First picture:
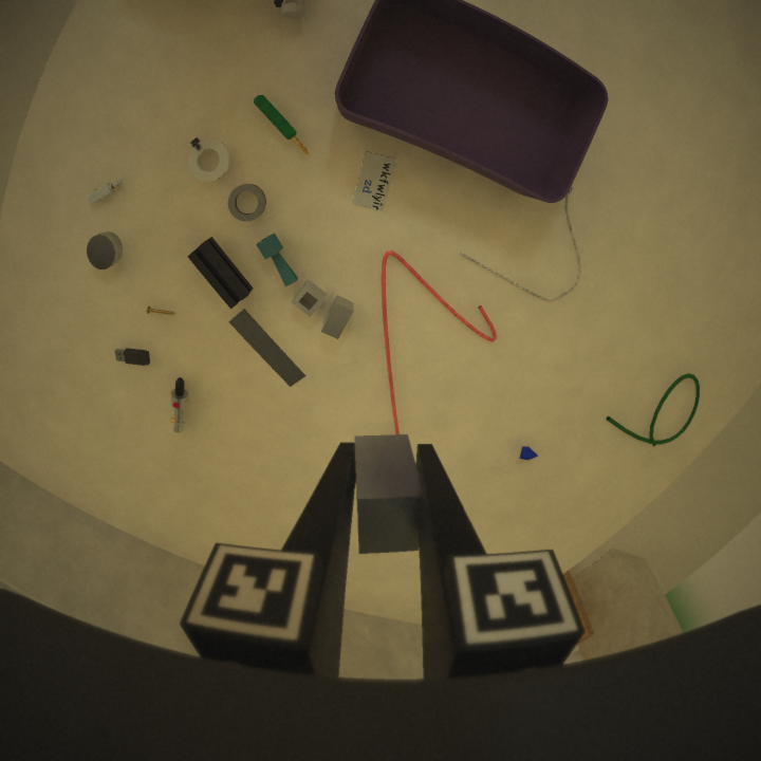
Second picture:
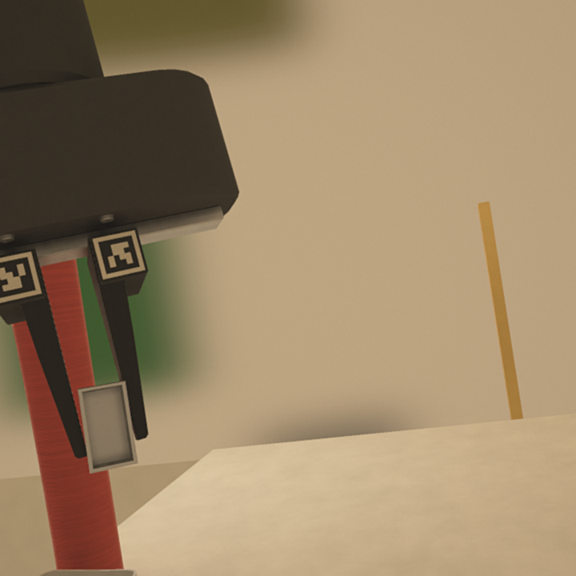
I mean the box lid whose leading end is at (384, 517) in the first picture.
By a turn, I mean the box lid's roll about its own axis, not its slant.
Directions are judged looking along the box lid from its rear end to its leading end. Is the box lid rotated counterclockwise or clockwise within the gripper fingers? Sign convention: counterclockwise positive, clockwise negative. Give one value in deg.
+6

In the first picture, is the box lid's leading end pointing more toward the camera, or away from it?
away

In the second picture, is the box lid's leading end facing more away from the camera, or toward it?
toward

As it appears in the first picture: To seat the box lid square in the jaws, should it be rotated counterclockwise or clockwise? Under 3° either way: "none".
clockwise

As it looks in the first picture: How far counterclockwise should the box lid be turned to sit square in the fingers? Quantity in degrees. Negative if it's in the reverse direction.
-6
